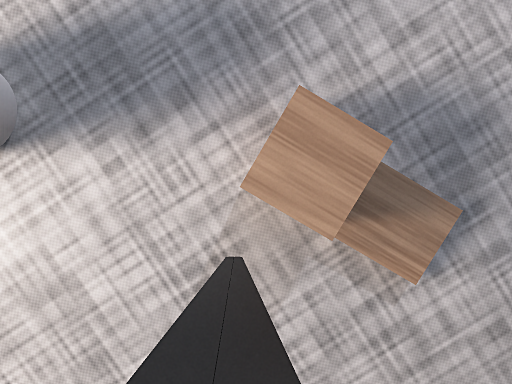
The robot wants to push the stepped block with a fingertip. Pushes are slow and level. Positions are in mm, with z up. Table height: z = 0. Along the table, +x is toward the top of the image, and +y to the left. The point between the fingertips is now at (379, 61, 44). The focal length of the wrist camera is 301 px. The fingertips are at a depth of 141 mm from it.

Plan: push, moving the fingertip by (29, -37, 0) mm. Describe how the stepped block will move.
It slides along with almost no turn.
